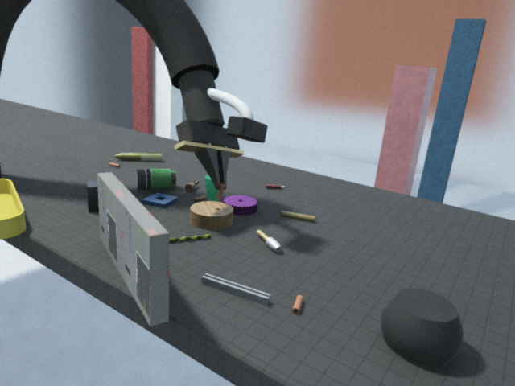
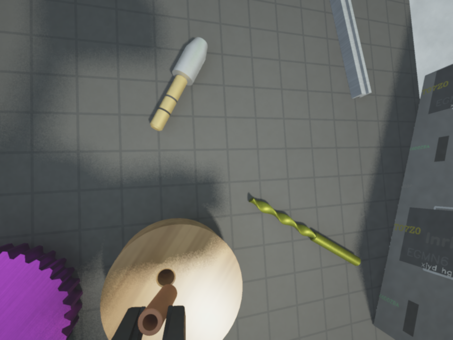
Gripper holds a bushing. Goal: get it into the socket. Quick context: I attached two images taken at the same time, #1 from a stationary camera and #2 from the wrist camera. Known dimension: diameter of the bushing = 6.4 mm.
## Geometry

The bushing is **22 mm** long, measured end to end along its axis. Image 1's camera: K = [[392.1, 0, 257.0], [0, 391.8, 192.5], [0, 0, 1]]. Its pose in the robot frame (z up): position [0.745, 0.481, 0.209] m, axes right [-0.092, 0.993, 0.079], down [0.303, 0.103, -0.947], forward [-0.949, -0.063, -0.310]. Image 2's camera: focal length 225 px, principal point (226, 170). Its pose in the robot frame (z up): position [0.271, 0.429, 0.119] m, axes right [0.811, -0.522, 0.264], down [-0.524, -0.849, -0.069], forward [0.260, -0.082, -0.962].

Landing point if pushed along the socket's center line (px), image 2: (167, 277)
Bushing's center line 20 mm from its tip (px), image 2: (152, 318)
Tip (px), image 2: (168, 293)
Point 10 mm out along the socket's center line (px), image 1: (218, 202)

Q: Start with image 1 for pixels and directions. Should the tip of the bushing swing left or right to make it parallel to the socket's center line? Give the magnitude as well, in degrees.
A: Right, 14 deg

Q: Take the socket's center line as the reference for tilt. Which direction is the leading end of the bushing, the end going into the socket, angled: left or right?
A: left

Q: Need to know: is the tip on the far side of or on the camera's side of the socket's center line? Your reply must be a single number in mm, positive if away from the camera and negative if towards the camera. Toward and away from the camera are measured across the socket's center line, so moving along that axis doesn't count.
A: -0.5
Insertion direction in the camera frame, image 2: [-0.26, 0.07, 0.96]
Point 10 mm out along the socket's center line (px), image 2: (166, 288)

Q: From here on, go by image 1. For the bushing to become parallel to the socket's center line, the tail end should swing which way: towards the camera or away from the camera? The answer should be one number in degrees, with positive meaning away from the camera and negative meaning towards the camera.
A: -4
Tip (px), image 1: (218, 199)
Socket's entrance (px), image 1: (218, 209)
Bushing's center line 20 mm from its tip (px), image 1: (222, 185)
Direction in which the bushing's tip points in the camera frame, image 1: [-0.32, 0.93, 0.21]
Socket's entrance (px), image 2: (166, 277)
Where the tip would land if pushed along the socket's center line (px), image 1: (217, 209)

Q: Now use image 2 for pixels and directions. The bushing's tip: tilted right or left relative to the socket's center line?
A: Right

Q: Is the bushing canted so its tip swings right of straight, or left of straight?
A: Right
